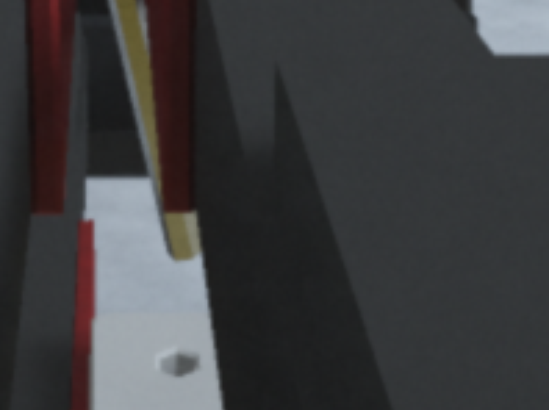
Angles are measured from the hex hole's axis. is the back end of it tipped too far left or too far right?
left

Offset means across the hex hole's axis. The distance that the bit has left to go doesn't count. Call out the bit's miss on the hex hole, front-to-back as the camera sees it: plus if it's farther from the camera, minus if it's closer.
+1.0 mm

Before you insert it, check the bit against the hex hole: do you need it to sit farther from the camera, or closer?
Closer

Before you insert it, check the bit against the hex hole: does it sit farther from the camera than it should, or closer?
Farther

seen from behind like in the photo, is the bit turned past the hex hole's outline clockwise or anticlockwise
anticlockwise

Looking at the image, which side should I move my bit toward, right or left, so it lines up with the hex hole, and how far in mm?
Left, 0.8 mm
